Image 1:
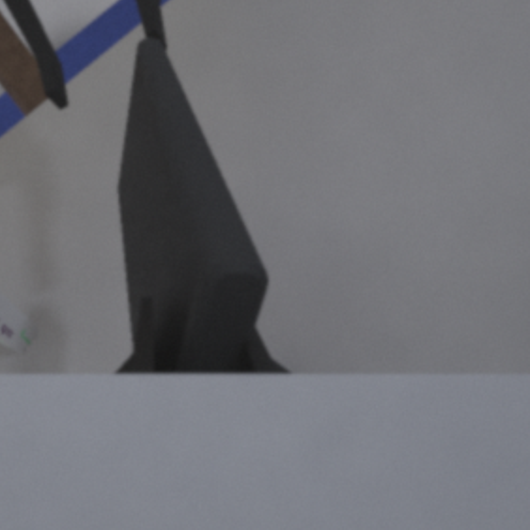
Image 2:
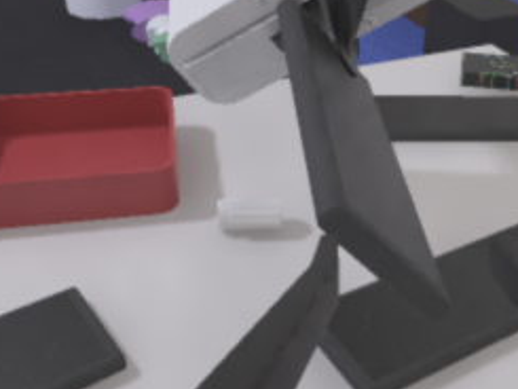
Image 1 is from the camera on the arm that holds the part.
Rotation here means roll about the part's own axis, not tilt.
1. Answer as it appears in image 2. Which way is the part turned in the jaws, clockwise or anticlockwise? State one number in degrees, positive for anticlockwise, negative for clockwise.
9

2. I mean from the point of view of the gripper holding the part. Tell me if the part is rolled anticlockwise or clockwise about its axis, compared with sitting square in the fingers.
clockwise

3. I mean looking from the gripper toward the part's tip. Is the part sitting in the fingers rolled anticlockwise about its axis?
no

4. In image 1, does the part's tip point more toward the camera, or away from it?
away
